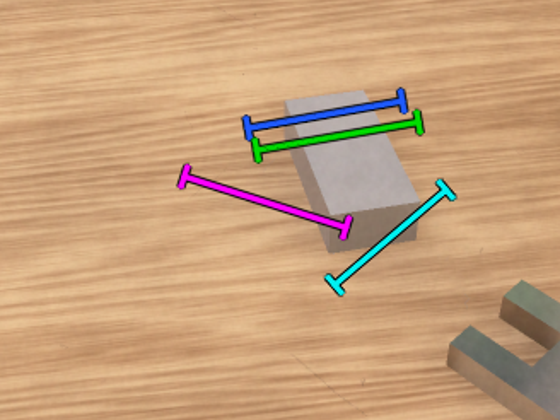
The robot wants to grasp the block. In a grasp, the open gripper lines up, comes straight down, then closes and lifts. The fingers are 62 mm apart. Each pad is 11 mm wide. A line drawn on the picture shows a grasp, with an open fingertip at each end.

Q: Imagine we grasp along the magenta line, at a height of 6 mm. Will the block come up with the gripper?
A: No
